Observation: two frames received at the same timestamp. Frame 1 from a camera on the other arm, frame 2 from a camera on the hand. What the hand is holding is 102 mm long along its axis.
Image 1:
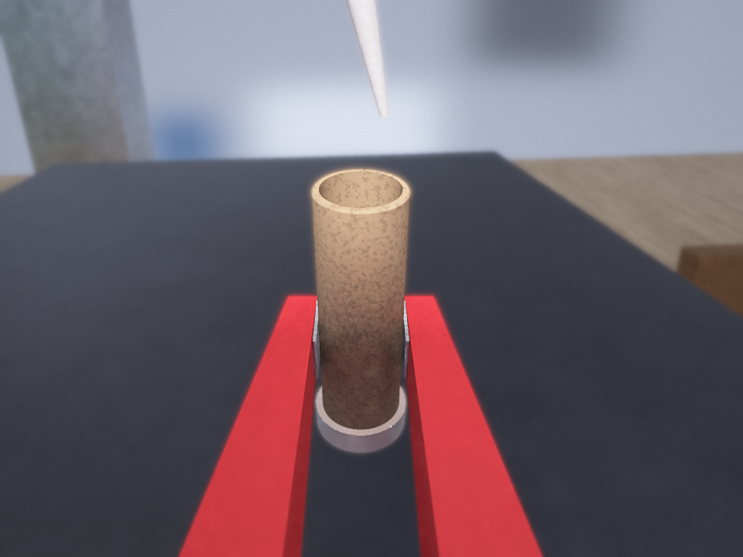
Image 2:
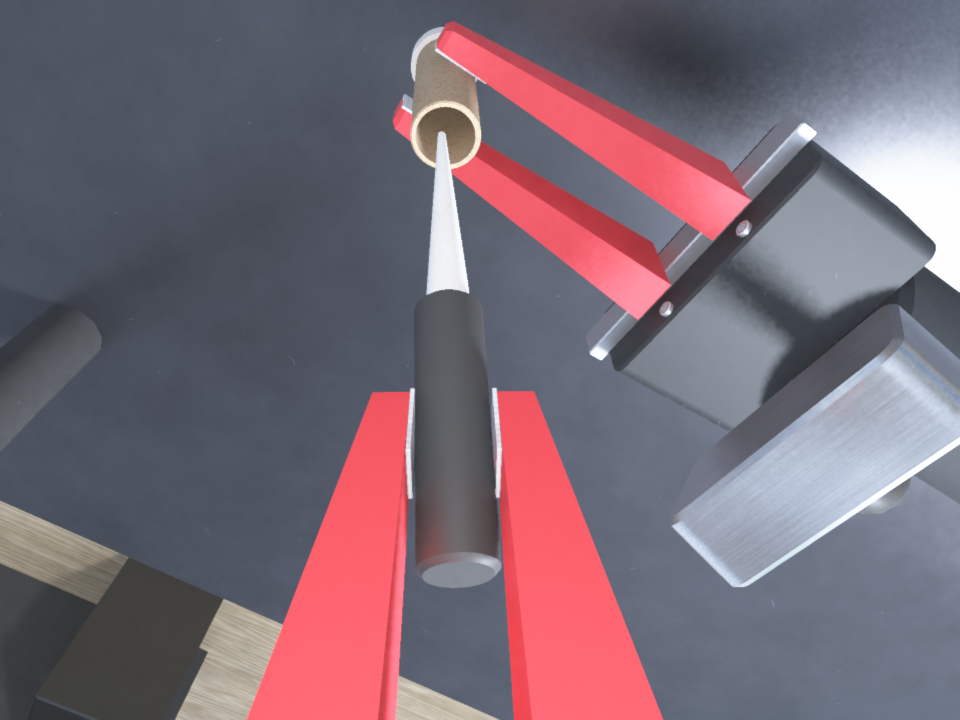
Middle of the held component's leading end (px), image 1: [384, 114]
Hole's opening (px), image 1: [360, 188]
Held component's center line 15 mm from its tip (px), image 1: [365, 24]
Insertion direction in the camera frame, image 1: [-0.01, 0.82, 0.57]
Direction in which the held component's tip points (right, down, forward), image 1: [0.20, 0.70, 0.68]
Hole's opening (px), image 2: [445, 136]
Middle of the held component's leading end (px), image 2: [441, 134]
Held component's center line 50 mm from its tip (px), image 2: [448, 303]
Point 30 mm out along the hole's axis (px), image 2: [446, 191]
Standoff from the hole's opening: 11.9 mm
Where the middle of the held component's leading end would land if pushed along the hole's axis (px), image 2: [441, 115]
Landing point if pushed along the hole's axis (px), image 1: [382, 179]
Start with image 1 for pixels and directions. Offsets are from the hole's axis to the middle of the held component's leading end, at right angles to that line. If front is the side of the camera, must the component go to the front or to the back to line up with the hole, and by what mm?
To the front, 3.6 mm.
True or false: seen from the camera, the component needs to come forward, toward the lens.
True
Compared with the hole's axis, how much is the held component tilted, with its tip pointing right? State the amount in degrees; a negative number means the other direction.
+12
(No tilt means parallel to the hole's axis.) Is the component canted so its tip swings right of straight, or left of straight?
Right
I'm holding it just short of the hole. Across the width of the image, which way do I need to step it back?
To the left.
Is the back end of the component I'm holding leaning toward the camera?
Yes.
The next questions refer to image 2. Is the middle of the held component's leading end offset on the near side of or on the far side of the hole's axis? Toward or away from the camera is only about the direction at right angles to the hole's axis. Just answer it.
Near side
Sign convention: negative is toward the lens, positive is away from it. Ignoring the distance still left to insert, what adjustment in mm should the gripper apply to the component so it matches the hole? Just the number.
5.2
